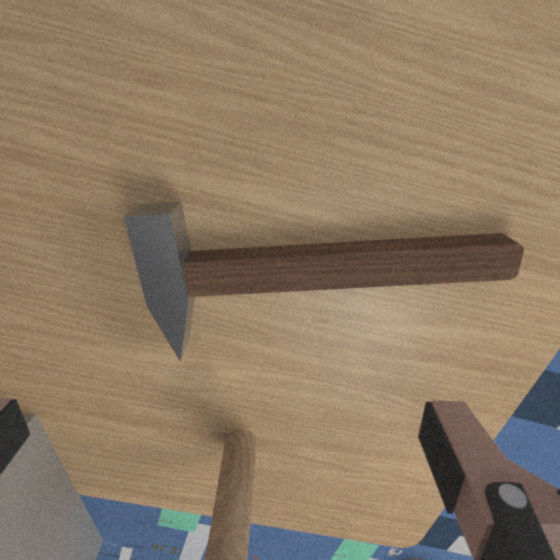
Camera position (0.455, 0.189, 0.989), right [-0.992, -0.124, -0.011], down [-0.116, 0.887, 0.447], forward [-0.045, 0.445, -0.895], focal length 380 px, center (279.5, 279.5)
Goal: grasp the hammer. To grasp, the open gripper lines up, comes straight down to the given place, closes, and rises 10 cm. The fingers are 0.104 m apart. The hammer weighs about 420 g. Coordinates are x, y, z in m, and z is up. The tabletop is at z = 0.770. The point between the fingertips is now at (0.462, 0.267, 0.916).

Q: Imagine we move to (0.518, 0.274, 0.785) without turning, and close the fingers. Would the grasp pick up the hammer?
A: Yes
